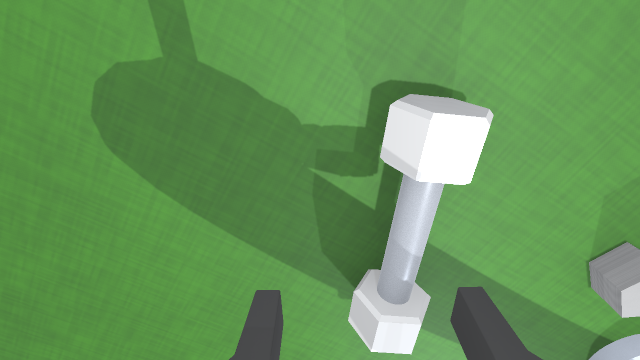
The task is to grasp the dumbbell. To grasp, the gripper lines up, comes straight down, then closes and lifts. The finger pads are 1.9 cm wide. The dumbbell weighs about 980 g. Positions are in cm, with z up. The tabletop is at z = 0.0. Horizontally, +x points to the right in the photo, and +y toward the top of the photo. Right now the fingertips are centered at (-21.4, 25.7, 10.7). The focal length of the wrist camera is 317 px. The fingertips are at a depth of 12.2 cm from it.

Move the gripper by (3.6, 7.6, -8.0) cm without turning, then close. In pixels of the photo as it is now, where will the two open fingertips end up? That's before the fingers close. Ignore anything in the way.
(362, 71) and (493, 69)

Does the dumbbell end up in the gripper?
No

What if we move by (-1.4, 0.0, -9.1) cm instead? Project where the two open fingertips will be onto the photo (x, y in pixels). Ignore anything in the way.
(274, 192) and (377, 191)

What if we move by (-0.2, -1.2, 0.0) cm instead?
(278, 329) and (442, 327)

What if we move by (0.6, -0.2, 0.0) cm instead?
(297, 311) and (467, 308)

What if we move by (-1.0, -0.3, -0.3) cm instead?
(258, 306) and (424, 304)

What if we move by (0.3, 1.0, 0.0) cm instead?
(289, 288) and (467, 285)

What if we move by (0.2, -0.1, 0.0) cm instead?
(288, 309) and (459, 307)

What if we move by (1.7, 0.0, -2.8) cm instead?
(324, 259) and (467, 256)
